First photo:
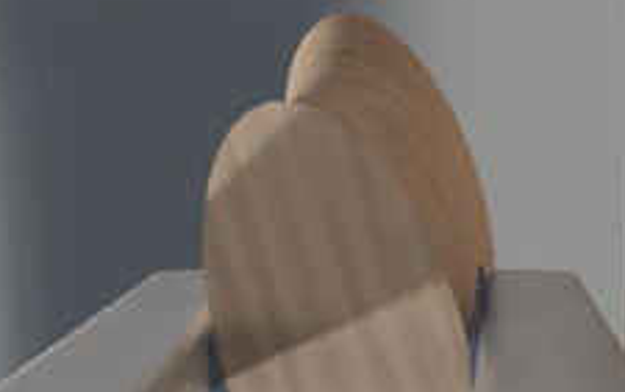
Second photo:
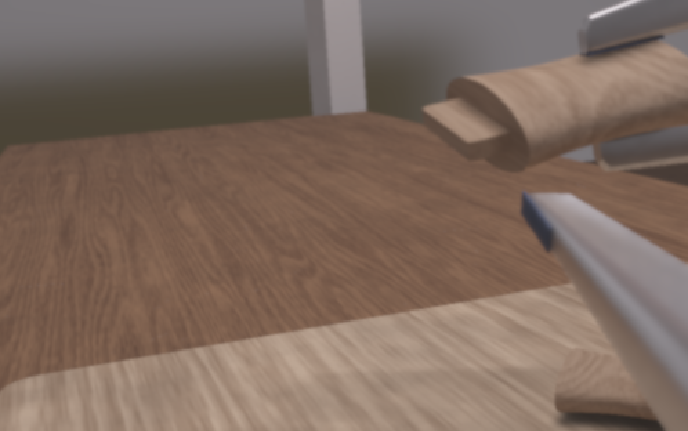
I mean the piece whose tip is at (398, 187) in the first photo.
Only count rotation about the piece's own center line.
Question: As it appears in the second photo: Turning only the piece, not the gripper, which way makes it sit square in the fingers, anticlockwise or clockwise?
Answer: anticlockwise
